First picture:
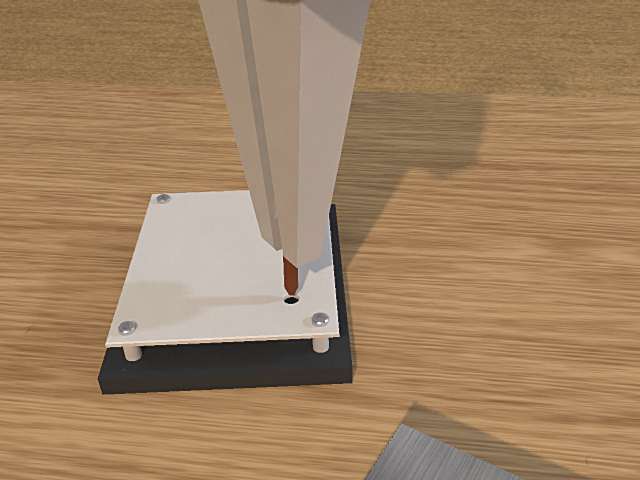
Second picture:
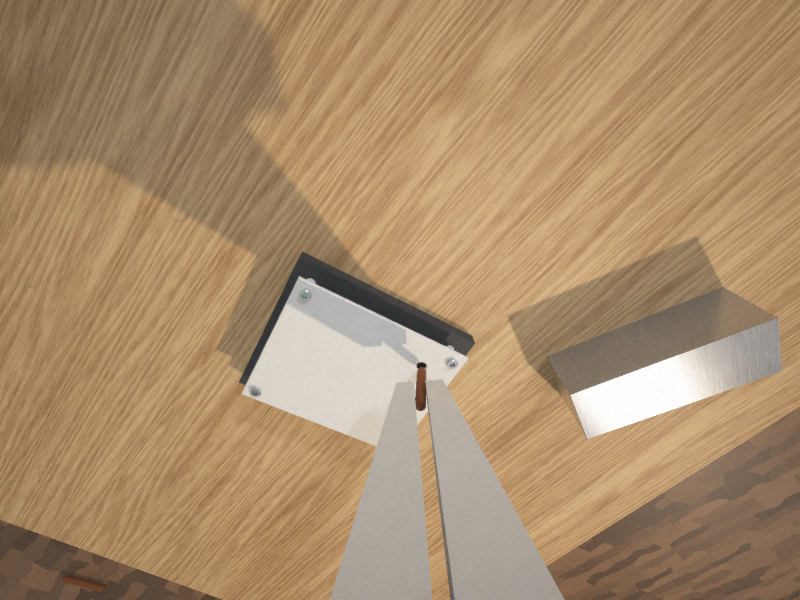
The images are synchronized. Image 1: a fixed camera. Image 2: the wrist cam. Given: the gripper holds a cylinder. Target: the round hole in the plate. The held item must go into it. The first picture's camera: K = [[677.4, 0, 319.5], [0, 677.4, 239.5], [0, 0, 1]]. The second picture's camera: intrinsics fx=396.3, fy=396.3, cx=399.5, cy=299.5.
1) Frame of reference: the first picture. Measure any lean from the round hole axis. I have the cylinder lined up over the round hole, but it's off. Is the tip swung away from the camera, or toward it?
Toward the camera.

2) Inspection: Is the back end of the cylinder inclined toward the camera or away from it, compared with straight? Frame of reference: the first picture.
The back end is inclined 7° away from the camera.

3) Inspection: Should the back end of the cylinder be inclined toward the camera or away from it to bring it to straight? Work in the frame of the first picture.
The back end should be inclined 7° toward the camera.
